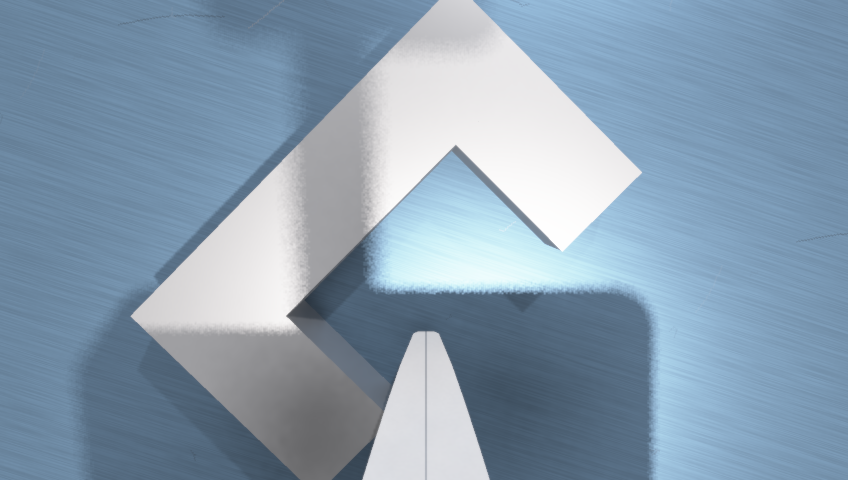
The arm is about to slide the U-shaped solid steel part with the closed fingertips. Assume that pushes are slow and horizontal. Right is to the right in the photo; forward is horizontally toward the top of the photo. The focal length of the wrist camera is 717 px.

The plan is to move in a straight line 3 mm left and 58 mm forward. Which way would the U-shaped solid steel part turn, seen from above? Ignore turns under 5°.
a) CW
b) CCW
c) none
b

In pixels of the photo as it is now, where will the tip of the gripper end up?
(411, 72)

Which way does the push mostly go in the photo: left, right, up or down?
up

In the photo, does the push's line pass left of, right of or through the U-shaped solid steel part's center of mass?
Right of it

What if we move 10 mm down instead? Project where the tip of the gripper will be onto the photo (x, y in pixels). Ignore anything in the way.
(426, 329)
